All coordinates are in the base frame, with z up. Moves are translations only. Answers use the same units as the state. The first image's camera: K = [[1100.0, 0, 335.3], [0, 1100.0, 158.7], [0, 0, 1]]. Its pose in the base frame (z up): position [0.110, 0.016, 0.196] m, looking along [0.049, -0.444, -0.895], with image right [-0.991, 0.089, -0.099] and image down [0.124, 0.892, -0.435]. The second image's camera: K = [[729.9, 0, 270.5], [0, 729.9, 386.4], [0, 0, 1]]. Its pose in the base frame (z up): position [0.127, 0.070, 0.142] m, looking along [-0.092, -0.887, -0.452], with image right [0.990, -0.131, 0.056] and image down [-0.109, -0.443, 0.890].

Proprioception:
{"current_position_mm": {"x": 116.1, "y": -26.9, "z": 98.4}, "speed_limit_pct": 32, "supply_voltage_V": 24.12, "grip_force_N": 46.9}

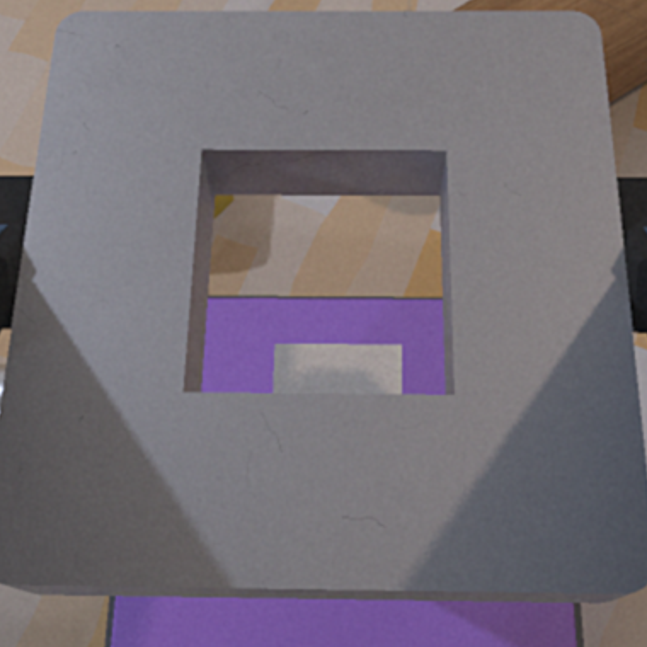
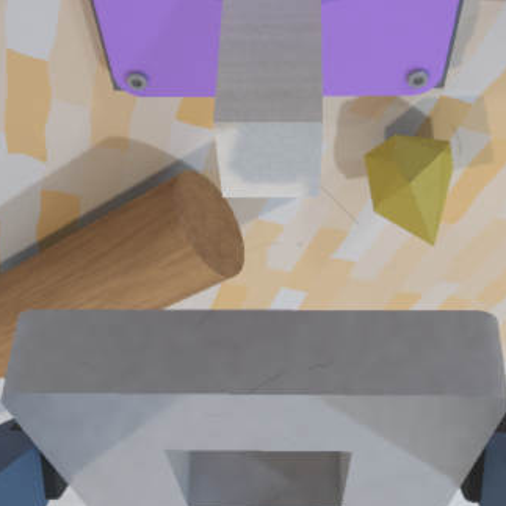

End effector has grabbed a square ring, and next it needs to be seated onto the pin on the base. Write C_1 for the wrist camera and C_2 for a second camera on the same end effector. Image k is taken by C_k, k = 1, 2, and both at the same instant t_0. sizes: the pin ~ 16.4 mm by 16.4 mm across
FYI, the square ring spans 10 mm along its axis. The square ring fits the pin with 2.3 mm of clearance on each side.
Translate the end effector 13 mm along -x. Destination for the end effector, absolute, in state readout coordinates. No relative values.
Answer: {"x": 103.1, "y": -26.9, "z": 98.4}

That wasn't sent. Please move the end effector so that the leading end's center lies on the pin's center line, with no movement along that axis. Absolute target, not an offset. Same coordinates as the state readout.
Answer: {"x": 115.8, "y": -27.8, "z": 98.4}
